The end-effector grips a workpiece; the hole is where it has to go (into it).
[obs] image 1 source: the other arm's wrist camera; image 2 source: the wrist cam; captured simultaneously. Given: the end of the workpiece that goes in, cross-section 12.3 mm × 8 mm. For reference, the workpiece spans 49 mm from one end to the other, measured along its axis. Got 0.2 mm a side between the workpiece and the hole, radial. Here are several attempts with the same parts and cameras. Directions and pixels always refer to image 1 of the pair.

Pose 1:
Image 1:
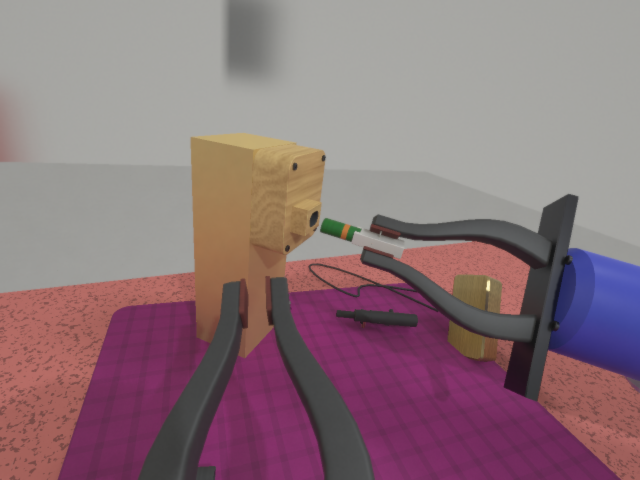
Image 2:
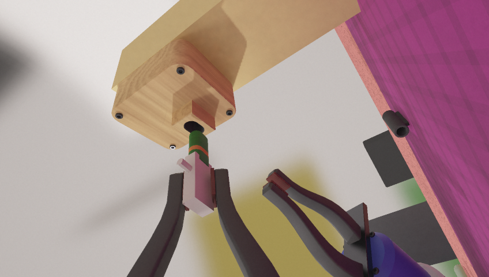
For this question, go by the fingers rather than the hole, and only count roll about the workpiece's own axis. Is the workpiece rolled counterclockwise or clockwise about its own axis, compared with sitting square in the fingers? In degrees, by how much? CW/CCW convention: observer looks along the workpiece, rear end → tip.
31° counterclockwise

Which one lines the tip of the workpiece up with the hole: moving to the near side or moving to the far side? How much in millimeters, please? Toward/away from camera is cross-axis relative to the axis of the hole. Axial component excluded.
1.5 mm to the far side
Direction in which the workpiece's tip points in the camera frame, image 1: [-0.94, -0.30, 0.15]

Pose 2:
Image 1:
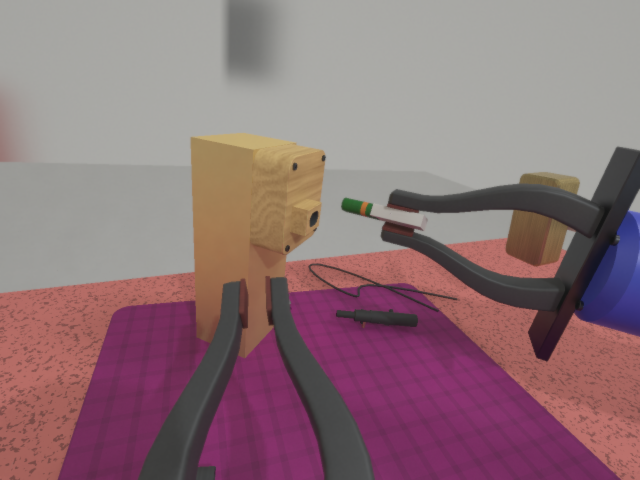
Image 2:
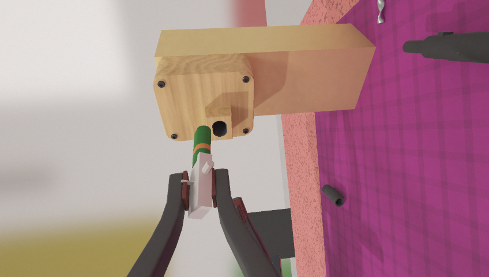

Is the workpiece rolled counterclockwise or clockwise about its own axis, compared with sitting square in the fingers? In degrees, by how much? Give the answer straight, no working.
25° clockwise

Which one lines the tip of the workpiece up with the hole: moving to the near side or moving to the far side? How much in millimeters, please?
7.7 mm to the near side
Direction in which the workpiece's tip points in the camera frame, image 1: [-0.85, -0.26, 0.45]

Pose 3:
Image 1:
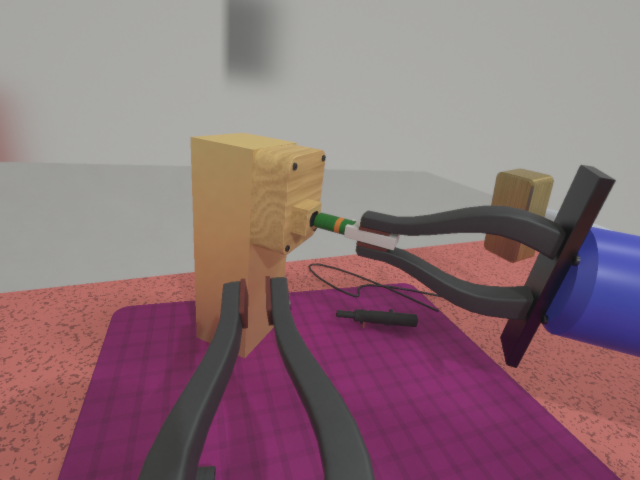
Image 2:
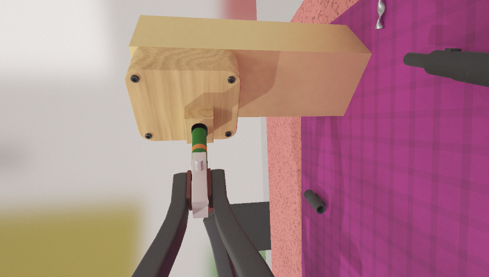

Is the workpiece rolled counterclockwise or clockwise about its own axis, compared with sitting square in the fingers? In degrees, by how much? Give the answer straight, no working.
5° clockwise

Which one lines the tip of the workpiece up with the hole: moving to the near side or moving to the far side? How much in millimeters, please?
0.1 mm to the far side
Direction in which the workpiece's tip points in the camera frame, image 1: [-0.91, -0.26, 0.31]

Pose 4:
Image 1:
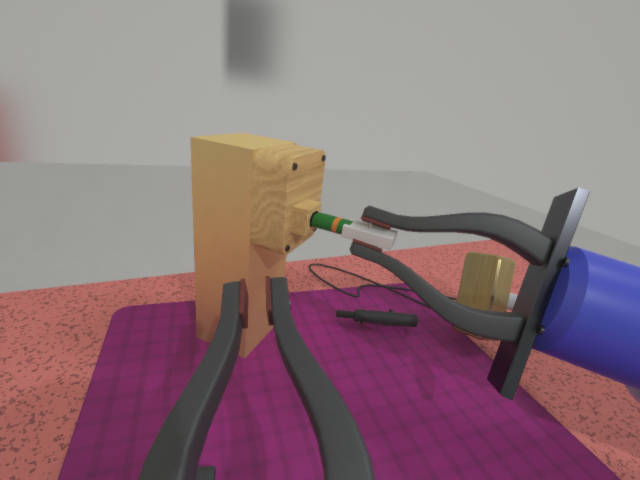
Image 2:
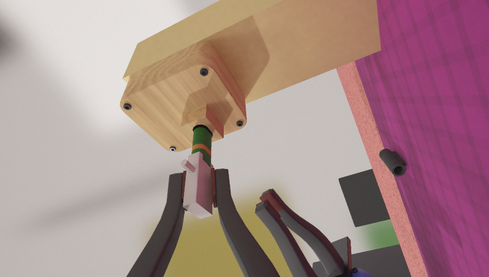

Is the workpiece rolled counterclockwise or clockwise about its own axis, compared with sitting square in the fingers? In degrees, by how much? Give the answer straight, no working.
26° counterclockwise

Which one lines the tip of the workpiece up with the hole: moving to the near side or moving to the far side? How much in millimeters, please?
0.0 mm
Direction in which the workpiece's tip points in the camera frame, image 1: [-0.91, -0.26, 0.31]
